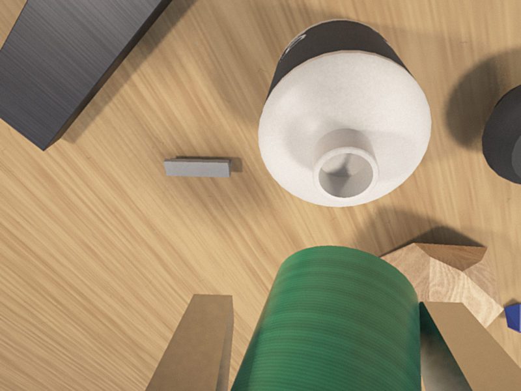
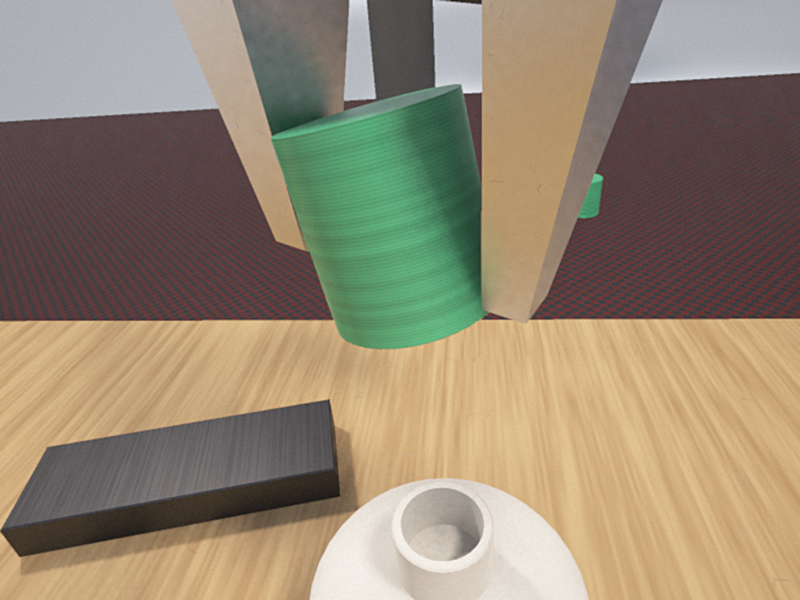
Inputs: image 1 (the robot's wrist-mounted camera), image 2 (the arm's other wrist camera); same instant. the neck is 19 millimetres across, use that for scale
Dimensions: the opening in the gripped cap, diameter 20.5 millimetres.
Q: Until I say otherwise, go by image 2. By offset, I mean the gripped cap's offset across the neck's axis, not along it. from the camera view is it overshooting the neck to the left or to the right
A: to the left
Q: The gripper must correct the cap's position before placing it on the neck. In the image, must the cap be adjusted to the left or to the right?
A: To the right
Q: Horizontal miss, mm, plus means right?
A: -2 mm
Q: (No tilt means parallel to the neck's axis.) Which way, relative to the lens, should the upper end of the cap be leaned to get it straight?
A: Toward the lens
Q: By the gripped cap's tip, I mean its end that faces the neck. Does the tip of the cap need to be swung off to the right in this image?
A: No.
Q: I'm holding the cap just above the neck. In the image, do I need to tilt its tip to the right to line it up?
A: No
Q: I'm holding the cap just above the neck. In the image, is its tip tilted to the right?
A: Yes
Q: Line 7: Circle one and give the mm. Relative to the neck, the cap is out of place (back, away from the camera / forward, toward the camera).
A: Back, away from the camera, 5 mm
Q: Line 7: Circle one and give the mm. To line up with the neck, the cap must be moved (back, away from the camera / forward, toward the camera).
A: Forward, toward the camera, 5 mm
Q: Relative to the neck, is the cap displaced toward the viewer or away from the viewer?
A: Away from the viewer
